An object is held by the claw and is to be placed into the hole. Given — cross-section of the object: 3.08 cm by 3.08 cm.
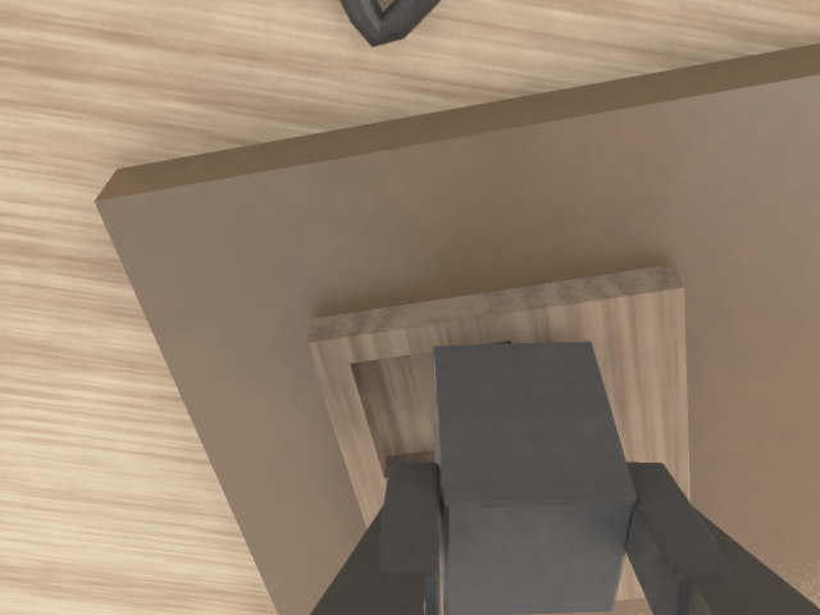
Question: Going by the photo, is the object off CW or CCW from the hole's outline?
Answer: It's off 10° CW.

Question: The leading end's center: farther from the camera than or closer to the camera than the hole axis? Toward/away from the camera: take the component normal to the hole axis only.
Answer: Closer

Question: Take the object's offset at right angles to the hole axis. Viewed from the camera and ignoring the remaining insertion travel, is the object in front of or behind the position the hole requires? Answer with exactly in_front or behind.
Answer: in_front

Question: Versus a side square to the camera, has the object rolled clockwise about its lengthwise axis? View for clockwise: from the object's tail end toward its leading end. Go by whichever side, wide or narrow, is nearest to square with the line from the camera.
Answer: Yes

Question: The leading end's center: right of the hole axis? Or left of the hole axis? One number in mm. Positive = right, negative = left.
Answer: 14

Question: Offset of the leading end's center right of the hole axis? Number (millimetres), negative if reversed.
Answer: 14

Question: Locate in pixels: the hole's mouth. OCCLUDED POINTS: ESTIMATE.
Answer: [443, 413]

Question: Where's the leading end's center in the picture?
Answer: [508, 399]

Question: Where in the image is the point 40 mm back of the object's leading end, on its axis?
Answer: [534, 559]

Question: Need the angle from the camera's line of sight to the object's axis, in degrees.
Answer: 44°

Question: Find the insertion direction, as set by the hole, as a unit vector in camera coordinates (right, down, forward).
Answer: [0.03, -0.56, 0.83]

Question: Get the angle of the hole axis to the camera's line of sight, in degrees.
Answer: 41°

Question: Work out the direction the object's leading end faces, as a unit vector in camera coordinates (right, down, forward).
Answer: [-0.02, -0.60, 0.80]

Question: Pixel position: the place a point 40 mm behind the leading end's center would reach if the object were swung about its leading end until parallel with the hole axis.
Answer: [524, 552]

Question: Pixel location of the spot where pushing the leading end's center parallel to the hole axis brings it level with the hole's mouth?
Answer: [508, 394]

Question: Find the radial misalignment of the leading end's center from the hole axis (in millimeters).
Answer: 14 mm
